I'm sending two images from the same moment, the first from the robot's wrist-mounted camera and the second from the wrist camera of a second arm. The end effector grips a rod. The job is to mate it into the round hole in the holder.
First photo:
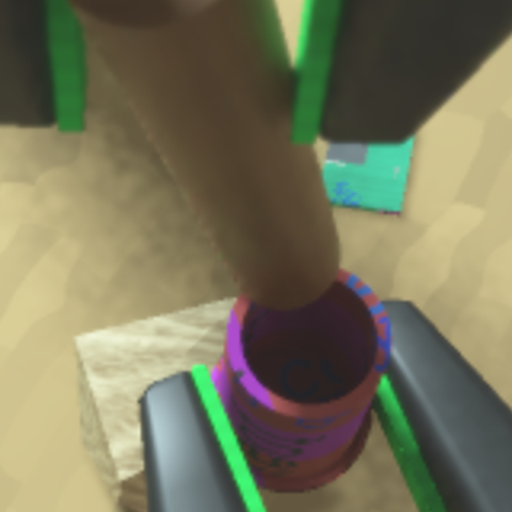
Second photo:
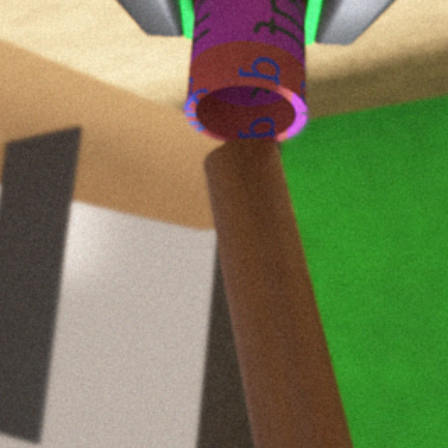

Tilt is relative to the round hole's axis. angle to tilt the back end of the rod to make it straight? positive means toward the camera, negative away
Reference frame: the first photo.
-9.9°
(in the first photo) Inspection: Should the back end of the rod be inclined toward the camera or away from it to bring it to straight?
The back end should be inclined 9.9° away from the camera.
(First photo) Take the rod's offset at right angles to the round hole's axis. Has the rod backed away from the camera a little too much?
Yes
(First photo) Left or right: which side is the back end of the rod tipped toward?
Left
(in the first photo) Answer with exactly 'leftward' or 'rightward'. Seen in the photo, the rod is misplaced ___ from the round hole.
leftward
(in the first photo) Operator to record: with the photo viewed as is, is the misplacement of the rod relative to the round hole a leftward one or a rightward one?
Leftward
